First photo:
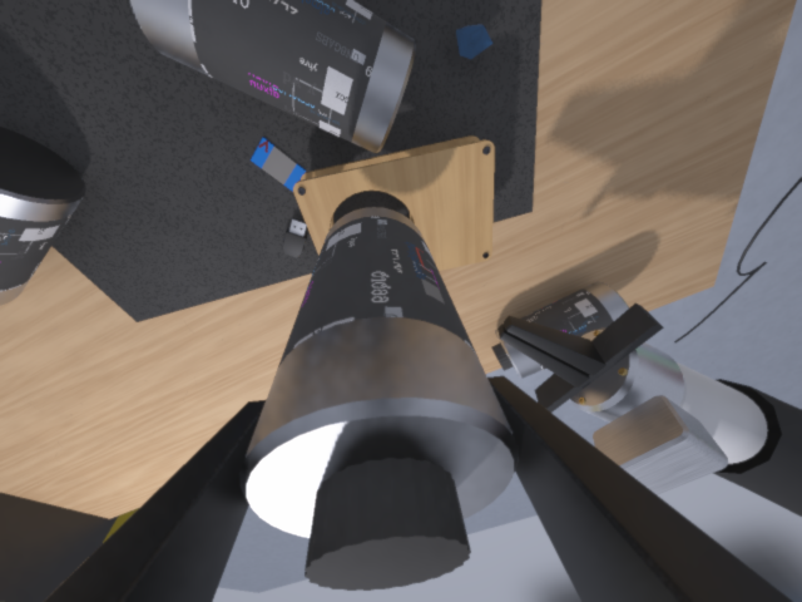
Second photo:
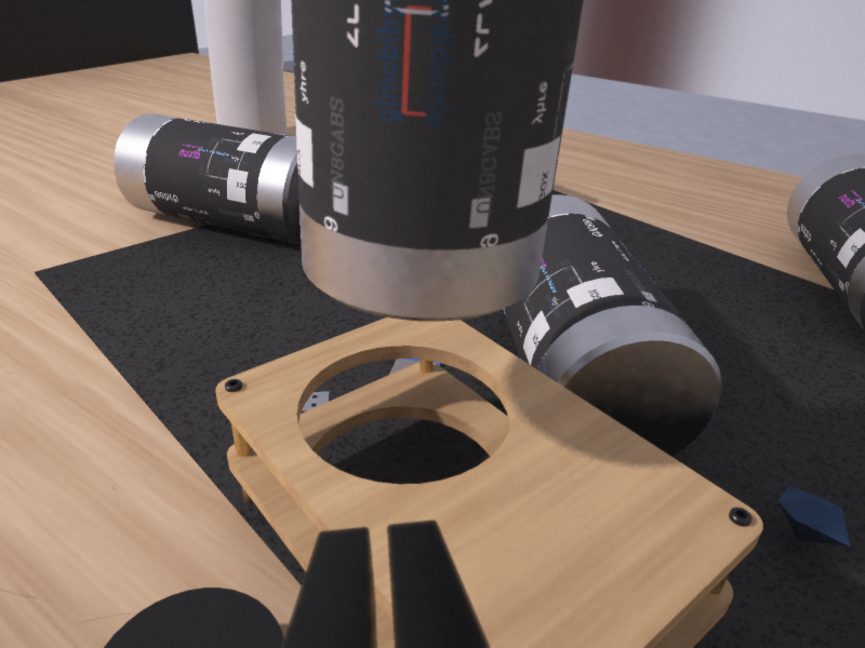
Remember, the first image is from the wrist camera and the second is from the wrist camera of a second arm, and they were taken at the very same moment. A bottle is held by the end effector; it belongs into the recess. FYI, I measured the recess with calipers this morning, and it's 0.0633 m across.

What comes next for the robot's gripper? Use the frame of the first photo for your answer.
Swing the bottle's rear end 2° away from the viewer, pivoting on its leading end. Shift the bottle 3.9 mm away from the viewer. Then push it straight in.
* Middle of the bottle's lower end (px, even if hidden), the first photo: (375, 259)
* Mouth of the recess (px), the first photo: (373, 235)
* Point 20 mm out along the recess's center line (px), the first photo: (374, 246)
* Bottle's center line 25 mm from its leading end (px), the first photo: (376, 279)
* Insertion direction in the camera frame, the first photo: [-0.11, -0.58, 0.80]
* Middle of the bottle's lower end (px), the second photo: (420, 266)
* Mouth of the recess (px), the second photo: (405, 405)
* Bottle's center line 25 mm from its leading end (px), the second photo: (426, 173)
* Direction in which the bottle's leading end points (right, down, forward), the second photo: [-0.06, 0.86, 0.50]
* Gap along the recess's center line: 45.7 mm
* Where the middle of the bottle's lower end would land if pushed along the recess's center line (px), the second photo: (417, 402)
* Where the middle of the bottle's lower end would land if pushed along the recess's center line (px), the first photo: (373, 230)

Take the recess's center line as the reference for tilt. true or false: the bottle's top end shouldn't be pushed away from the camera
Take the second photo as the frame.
true

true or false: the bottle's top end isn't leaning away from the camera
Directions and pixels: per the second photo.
false

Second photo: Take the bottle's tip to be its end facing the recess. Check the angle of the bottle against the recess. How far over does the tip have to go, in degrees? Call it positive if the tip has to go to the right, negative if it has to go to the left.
+2°

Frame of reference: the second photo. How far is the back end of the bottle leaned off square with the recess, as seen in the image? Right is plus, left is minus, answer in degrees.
2°

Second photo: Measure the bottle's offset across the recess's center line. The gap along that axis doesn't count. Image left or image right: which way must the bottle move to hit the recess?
Image left

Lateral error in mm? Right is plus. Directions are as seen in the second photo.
3.6 mm
